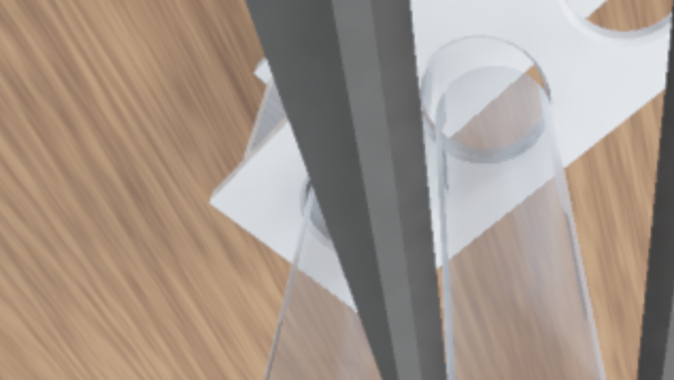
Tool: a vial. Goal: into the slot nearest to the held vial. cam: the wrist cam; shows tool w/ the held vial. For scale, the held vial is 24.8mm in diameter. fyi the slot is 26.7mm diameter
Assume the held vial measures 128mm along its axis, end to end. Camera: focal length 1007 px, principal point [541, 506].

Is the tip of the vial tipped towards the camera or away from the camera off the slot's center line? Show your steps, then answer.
If it were straight, the vial would be seen about 30° from end-on
It's seen about 28° from end-on
Its tail end leans 30 - 28 = 2° towards the camera, so its tip points away from the camera
Answer: away
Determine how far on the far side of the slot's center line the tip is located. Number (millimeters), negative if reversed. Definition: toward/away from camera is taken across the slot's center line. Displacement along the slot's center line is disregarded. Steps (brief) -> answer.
Tip at [493, 120], slot at [482, 102]
Gap along the axis ≈ 2.3 mm
Pushed straight in, it lands at [494, 115]
Its miss has a component of 11.2 px away from the camera
Scale that way ≈ 4.41 px/mm
Offset = 11.2 / 4.41 = 2.5 mm
Answer: 2.5
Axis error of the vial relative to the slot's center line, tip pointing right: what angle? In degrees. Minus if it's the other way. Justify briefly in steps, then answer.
Tip at [493, 120]
50 mm back along its center line: [511, 262]
If it were straight, that would be at [485, 271]
The difference has a component of 24.9 px right
At about 5.61 px/mm, that's 24.9 / 5.61 = 4.4 mm
Its tail end leans asin(4.4 / 50) = 5° that way, so its tip points left
Answer: -5
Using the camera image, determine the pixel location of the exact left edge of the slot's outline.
[419, 97]
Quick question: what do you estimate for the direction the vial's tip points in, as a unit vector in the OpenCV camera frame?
[-0.09, -0.75, 0.65]
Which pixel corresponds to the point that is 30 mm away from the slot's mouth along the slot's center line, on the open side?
[477, 186]
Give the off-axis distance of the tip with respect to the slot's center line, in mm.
3.5
